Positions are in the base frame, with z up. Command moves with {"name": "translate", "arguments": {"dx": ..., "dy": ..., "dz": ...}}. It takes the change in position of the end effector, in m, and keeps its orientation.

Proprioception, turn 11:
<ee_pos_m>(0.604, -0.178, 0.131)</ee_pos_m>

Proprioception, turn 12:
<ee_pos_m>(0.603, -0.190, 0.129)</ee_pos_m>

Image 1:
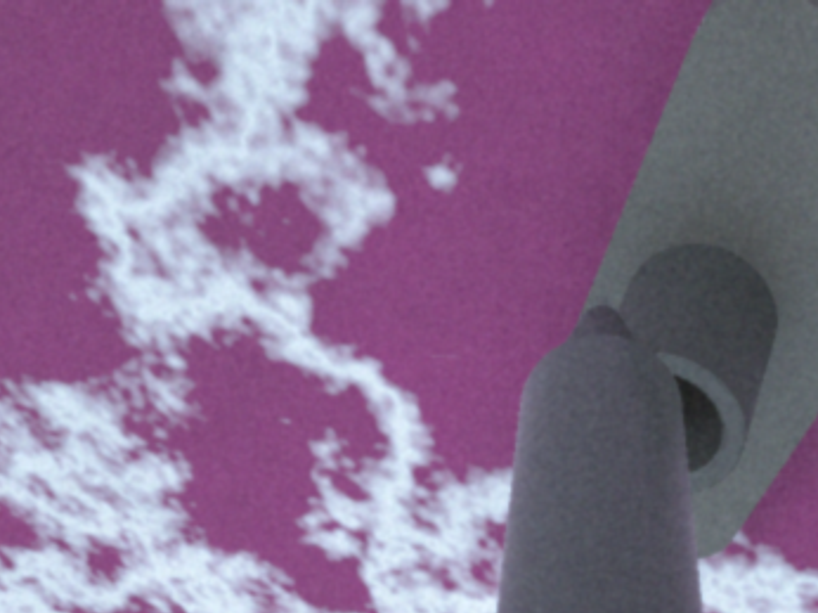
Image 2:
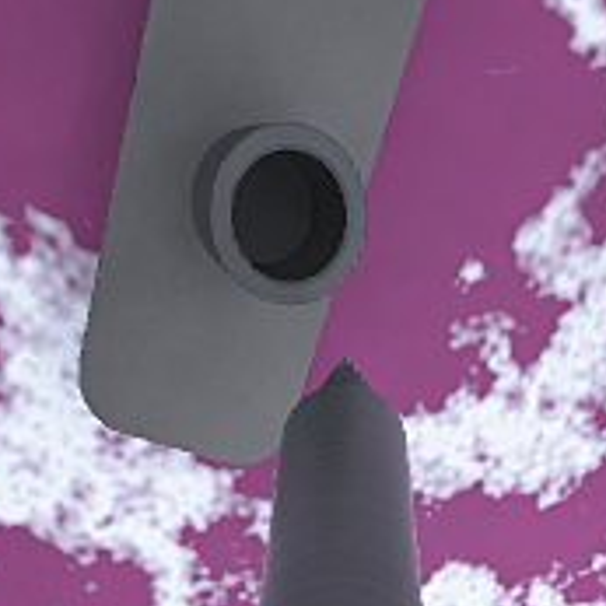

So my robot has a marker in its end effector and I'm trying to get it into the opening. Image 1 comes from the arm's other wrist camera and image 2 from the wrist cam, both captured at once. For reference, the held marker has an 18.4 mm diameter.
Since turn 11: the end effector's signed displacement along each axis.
(-0.001, -0.012, -0.002)

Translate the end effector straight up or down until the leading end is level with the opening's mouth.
{"name": "translate", "arguments": {"dx": 0.000, "dy": 0.000, "dz": -0.003}}
